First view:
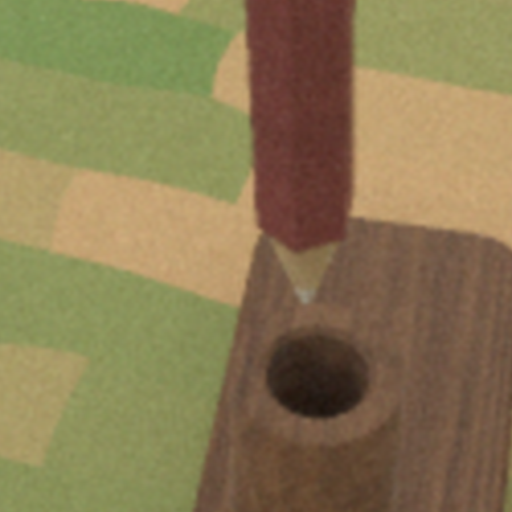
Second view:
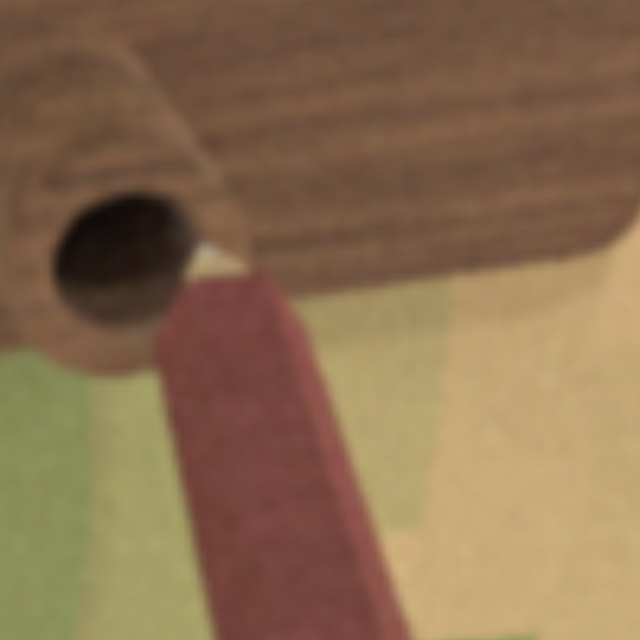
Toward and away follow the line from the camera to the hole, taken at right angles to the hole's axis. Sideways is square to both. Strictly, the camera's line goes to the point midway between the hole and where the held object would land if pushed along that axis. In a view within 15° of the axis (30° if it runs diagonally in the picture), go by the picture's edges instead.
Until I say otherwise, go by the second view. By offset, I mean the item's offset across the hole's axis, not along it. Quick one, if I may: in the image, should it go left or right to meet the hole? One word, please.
left
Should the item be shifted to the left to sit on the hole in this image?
Yes
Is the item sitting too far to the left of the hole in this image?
No
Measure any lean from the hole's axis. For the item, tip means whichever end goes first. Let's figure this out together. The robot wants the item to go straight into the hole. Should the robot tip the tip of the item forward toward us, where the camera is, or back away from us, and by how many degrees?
Forward toward us, 3 degrees.
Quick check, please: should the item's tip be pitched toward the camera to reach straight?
Yes
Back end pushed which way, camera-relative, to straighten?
Away from the camera.
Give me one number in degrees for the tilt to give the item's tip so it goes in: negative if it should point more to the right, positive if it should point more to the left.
+6°
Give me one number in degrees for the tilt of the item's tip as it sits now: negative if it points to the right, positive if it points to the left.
-6°
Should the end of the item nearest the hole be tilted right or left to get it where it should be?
left
